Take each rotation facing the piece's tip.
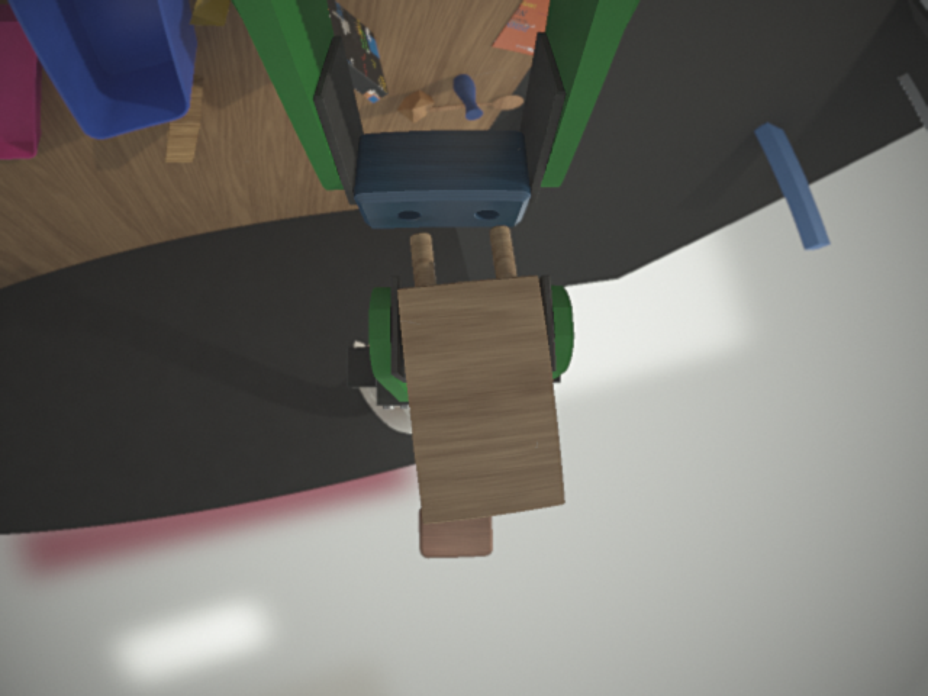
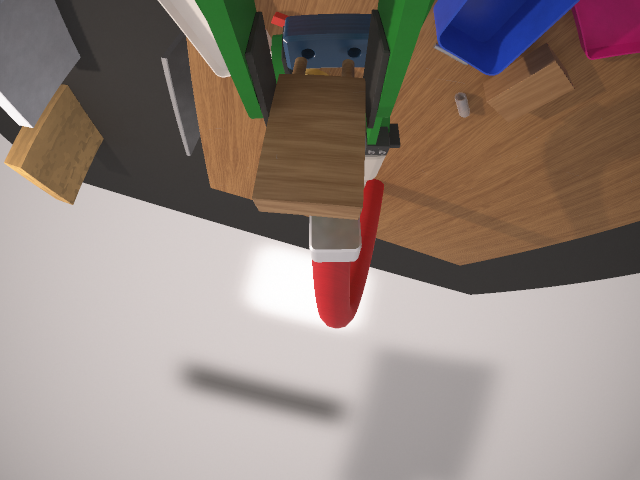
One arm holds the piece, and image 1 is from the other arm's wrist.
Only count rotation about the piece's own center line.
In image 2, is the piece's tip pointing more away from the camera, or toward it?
away
